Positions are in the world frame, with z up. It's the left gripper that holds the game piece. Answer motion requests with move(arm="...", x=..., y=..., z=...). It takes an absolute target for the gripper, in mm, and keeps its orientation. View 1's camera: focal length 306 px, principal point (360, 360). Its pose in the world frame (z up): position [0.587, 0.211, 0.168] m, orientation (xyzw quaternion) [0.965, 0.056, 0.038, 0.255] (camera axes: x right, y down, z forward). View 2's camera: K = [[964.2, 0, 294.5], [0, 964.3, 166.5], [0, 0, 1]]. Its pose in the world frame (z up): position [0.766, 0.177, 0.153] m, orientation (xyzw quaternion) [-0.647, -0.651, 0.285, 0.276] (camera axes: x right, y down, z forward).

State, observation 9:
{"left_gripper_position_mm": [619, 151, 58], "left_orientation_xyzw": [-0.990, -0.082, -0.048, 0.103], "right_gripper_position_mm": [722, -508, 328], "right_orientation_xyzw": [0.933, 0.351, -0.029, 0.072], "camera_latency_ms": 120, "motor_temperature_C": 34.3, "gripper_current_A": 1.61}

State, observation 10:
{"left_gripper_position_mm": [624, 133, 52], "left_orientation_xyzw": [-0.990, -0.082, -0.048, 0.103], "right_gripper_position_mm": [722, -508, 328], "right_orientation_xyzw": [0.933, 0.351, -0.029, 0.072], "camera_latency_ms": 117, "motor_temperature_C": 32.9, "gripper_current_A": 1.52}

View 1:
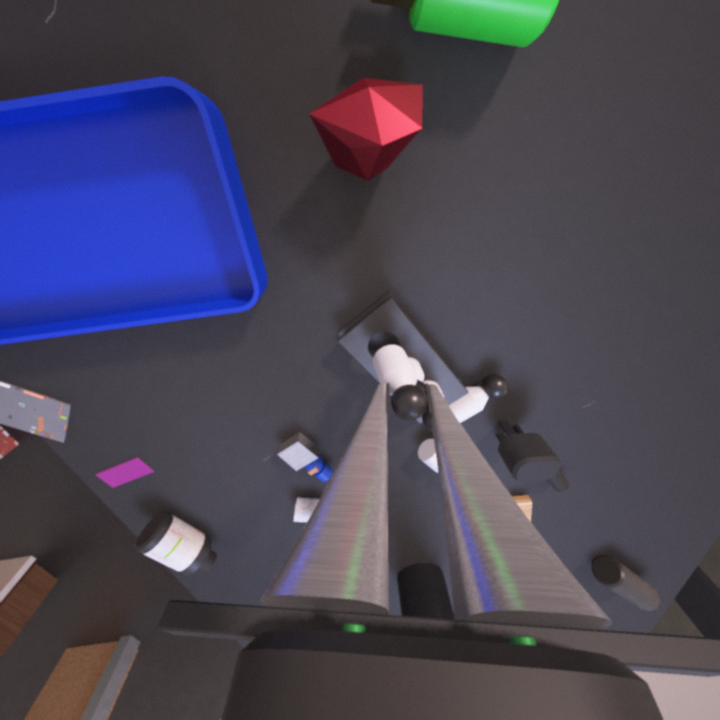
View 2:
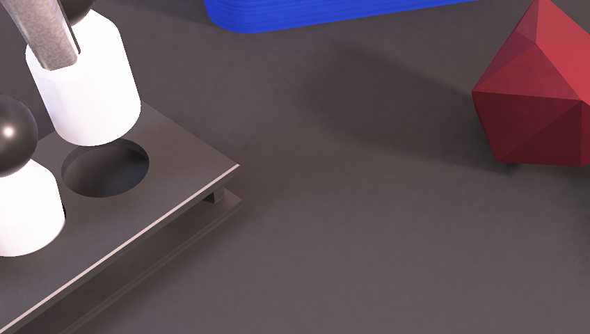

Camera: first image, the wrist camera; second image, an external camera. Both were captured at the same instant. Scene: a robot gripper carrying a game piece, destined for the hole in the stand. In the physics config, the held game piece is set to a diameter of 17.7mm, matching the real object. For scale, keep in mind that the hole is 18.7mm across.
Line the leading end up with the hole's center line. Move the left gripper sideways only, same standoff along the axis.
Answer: move(arm="left", x=623, y=132, z=52)
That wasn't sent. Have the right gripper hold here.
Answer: move(arm="right", x=722, y=-508, z=328)
